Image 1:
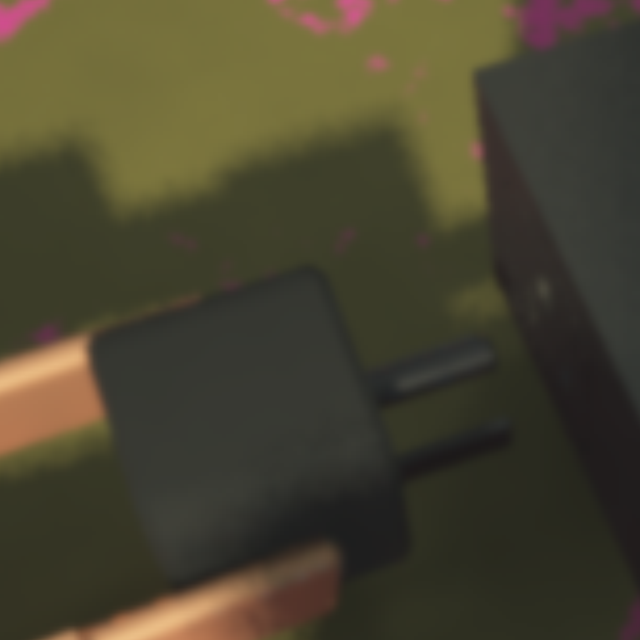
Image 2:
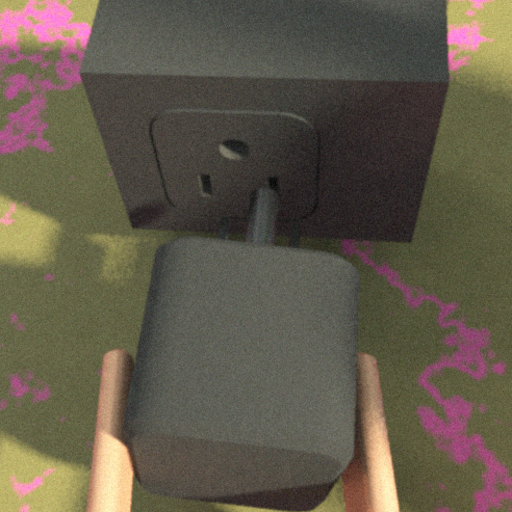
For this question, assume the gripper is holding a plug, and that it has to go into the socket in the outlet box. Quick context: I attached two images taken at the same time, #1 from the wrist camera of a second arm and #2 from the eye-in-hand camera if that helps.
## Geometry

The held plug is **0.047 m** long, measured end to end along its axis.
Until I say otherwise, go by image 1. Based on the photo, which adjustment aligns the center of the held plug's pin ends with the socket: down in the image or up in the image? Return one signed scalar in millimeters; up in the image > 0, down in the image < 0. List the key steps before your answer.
Tip at (494, 372), socket at (546, 319)
Gap along the axis ≈ 9.4 mm
Pushed straight in, it lands at (561, 349)
Its miss has a component of 33.1 px down in the image
Scale that way ≈ 7.63 px/mm
Offset = 33.1 / 7.63 = 4.3 mm
So: 4.3

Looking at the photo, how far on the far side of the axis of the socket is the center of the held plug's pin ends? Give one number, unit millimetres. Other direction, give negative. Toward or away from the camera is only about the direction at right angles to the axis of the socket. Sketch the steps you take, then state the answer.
Image 1: tip at (494, 372), socket at (546, 319)
Image 2: tip at (261, 213), socket at (237, 170)
Let g be the gap along the axis, d the offset away from image 1's camera, and s the offset downward in image 1
s ≈ 4.3 mm
In image 1 it looks 8.7 mm out along the axis: 0.98 g + 0.18 d = 8.7
In image 2 it looks 6.9 mm out along the axis: 0.8 g + 0.55 d + 0.24 s = 6.9
Solving: g = 9.4 mm, d = -3.1 mm
So: -3.1

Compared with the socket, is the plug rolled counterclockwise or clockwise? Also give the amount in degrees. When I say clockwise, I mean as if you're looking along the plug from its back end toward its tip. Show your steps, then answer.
Across its tip, its midline runs from (475, 326) to (513, 418)
Matched to the socket, that would run from (475, 330) to (513, 415)
So it's rolled about 7° clockwise
So: Clockwise, 7 degrees

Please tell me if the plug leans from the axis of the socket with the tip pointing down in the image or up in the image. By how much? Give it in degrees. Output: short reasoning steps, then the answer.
Tip at (494, 372)
30 mm back along its center line: (271, 448)
If it were straight, that would be at (271, 448)
The difference has a component of 0.8 px up in the image
At about 7.98 px/mm, that's 0.8 / 7.98 = 0.1 mm
Its back end leans asin(0.1 / 30) = 0° that way
So: 0 degrees
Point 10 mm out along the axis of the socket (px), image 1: (475, 343)
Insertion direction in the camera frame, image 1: [0.91, -0.34, 0.23]
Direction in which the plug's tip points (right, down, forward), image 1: [0.92, -0.33, 0.23]
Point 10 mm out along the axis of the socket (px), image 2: (231, 215)
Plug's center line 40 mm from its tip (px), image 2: (237, 433)
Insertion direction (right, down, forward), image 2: [0.11, -0.87, 0.48]
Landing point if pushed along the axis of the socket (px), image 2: (266, 170)
